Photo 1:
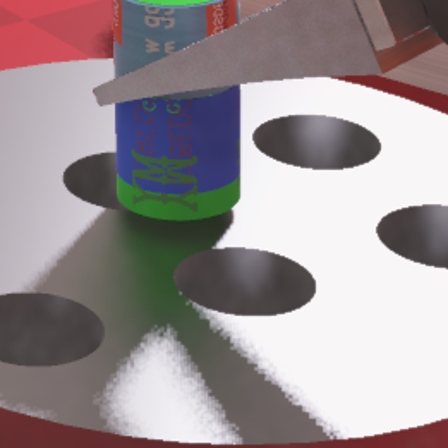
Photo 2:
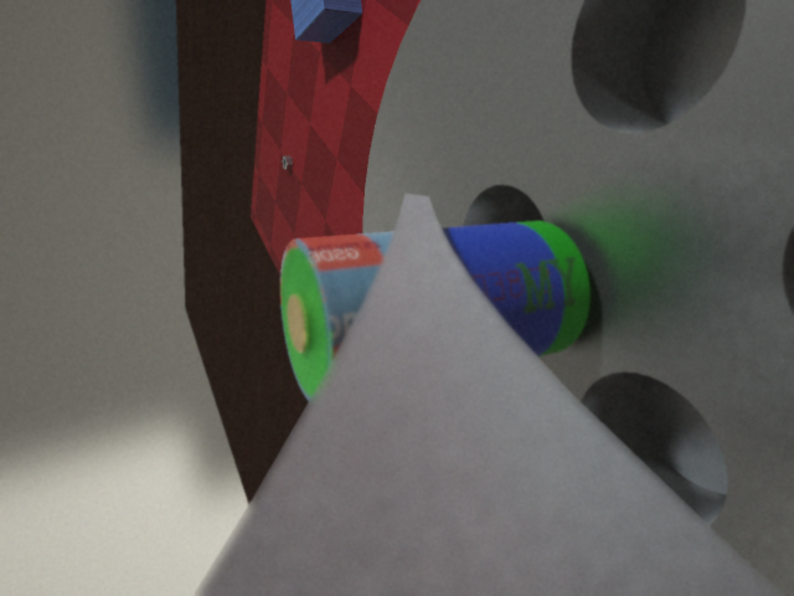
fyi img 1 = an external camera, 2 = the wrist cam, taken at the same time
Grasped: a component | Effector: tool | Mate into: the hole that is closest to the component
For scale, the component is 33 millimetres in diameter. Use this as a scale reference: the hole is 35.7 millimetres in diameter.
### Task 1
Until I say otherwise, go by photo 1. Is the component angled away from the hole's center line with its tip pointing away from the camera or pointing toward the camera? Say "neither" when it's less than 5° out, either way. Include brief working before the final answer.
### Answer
Tip at (178, 195)
50 mm back along its center line: (176, 23)
If it were straight, that would be at (187, 27)
The difference has a component of 3.1 px away from the camera
At about 1.52 px/mm, that's 3.1 / 1.52 = 2.0 mm
Its back end leans asin(2.0 / 50) = 2° that way, so its tip points toward the camera
Answer: neither

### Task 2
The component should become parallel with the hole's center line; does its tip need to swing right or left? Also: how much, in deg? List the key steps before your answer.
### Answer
Tip at (178, 195)
50 mm back along its center line: (176, 23)
If it were straight, that would be at (187, 27)
The difference has a component of 11.7 px left
At about 3.88 px/mm, that's 11.7 / 3.88 = 3.0 mm
Its back end leans asin(3.0 / 50) = 3° that way, so its tip points right
Answer: 3° left

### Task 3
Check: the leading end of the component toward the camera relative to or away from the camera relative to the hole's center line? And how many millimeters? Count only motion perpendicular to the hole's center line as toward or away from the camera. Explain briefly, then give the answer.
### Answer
Photo 1: tip at (178, 195), hole at (127, 180)
Photo 2: tip at (539, 287), hole at (501, 250)
Let g be the gap along the axis, d the offset away from photo 1's camera, and s the offset to the right in photo 1
s ≈ 13.9 mm
In photo 1 it looks -3.2 mm out along the axis: 0.89 g + 0.46 d - 0.01 s = -3.2
In photo 2 it looks 10.5 mm across the axis (down is positive): -0.99 d - 0.11 s = 10.5
Solving: g = 2.8 mm, d = -12.2 mm
Answer: 12.2 mm toward
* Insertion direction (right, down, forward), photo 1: [0.04, 0.92, 0.40]
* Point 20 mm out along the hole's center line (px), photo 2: (442, 259)
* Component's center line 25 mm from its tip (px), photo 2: (455, 300)
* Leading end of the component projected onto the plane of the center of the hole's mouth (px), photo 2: (547, 286)
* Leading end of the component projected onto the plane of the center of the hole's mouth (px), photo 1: (178, 204)
